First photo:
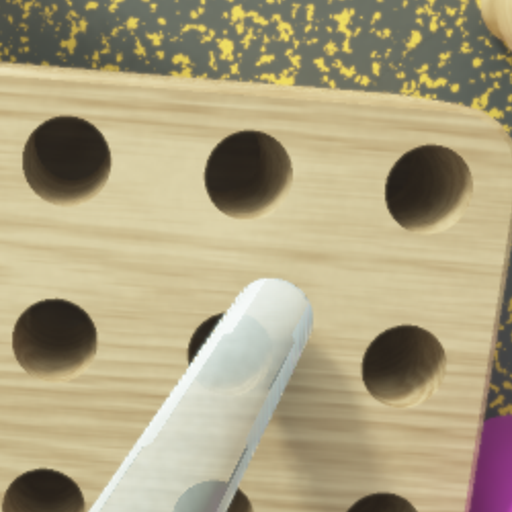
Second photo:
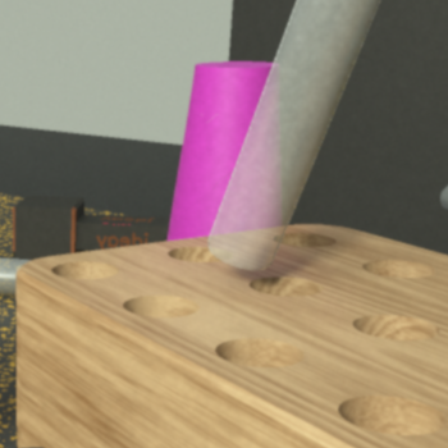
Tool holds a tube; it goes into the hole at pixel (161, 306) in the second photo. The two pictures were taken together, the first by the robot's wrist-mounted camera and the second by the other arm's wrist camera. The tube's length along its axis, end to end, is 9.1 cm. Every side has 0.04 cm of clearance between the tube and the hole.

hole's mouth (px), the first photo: (248, 175)
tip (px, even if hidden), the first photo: (273, 316)
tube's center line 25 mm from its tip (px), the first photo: (240, 374)
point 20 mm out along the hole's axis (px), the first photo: (264, 189)
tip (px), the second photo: (238, 256)
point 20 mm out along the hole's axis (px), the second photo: (167, 183)
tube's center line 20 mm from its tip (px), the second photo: (281, 146)
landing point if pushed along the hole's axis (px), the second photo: (235, 284)
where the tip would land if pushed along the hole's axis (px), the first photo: (269, 310)
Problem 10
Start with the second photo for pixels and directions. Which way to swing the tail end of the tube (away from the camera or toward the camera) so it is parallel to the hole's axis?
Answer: away
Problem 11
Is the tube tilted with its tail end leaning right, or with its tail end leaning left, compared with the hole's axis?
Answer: right
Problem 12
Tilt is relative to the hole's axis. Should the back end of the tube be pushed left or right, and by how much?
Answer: Left, 15°
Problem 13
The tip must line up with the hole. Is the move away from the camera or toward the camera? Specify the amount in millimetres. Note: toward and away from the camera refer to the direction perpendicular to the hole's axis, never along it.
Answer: 15 mm toward
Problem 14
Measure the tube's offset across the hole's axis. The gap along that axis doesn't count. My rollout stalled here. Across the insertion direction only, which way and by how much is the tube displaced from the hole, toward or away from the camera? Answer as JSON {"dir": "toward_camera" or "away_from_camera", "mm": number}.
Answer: {"dir": "away_from_camera", "mm": 15}
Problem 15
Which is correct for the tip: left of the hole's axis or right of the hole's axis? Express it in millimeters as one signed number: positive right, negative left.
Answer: 12
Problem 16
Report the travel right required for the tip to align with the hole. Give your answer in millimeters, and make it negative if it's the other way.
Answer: -12
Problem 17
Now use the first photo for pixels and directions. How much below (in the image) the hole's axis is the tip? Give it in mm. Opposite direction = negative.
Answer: 19
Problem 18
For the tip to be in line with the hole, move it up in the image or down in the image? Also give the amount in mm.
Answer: 19 mm up
